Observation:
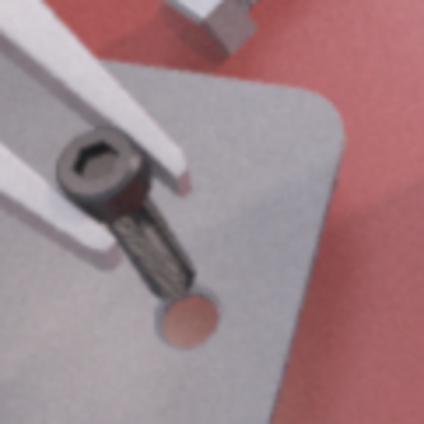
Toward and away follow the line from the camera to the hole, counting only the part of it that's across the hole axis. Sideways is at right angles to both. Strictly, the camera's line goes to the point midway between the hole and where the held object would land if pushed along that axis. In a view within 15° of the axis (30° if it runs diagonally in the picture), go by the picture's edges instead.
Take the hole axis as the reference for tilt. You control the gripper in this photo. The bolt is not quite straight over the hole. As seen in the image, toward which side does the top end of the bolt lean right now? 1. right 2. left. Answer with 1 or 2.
2
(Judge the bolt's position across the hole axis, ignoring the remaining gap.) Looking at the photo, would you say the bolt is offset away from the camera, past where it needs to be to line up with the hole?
Yes
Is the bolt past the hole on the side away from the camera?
Yes
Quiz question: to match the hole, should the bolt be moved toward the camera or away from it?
Toward it
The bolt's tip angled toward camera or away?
toward
